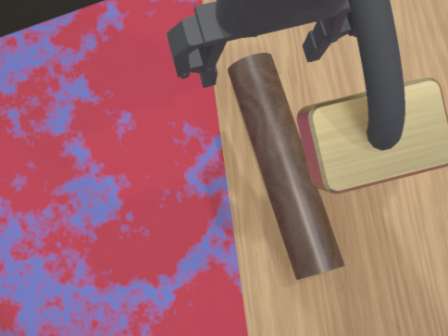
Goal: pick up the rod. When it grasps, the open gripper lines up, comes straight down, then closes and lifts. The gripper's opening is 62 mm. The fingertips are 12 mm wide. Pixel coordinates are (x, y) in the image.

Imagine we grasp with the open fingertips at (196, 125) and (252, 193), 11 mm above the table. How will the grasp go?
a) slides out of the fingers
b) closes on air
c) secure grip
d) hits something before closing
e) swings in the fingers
b
